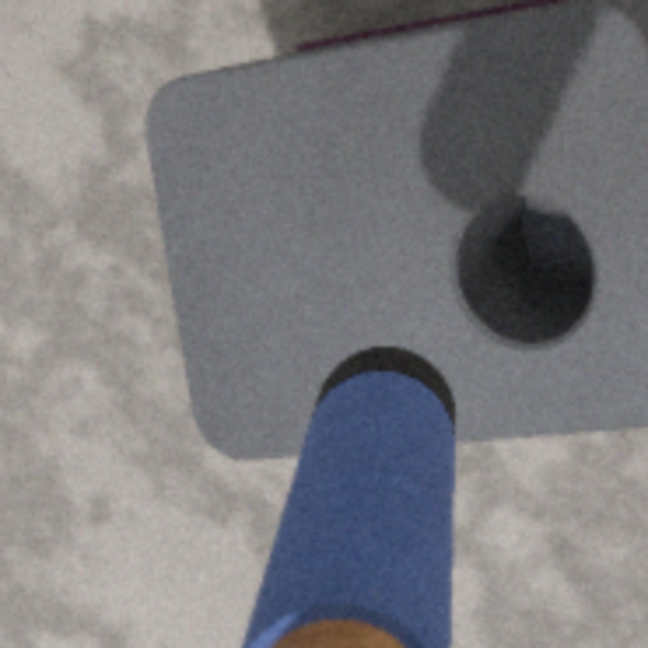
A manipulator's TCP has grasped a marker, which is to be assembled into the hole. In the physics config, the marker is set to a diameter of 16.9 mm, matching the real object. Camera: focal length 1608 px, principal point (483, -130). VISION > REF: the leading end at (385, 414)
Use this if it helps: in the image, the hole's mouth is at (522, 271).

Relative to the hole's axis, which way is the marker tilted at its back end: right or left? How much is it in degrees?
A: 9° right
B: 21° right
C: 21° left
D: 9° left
B
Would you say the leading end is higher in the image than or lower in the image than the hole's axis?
Lower
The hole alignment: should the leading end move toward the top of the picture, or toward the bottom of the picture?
Up
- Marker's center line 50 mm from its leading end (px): (357, 594)
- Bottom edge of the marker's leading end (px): (385, 477)
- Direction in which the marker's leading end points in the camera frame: [-0.01, 0.02, 1.00]
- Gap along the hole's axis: 48.8 mm
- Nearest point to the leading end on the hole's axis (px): (385, 362)
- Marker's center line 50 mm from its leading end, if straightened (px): (158, 584)
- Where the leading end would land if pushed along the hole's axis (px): (522, 313)
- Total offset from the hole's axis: 6.2 mm
